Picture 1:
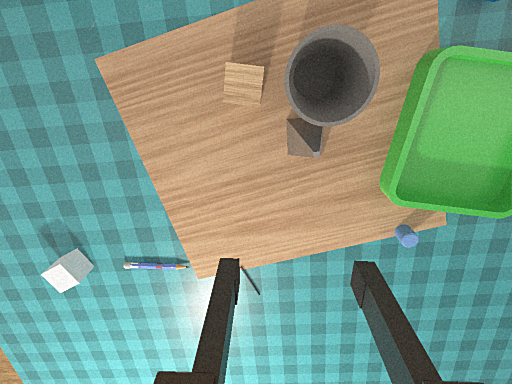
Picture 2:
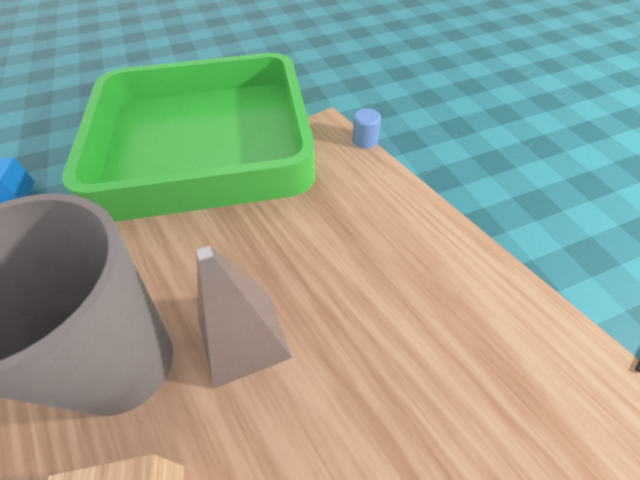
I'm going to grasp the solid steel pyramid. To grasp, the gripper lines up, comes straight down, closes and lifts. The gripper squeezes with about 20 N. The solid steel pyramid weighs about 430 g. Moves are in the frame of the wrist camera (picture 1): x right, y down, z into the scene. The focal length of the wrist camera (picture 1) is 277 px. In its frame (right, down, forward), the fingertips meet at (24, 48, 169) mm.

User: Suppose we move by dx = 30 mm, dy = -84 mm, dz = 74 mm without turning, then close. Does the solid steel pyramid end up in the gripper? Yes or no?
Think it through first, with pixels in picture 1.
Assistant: Open fingertips: (278, 150) and (356, 151)
Their height above the table: 87 mm
Way in: clear.
Between the pads: nothing. They close 7 mm short of it.
Answer: No

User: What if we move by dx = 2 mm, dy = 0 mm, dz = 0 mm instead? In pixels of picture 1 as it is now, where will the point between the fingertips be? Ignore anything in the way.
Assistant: (299, 271)

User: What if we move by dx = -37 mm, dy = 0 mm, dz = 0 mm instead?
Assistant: (234, 271)

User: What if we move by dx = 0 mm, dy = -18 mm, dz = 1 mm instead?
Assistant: (295, 241)
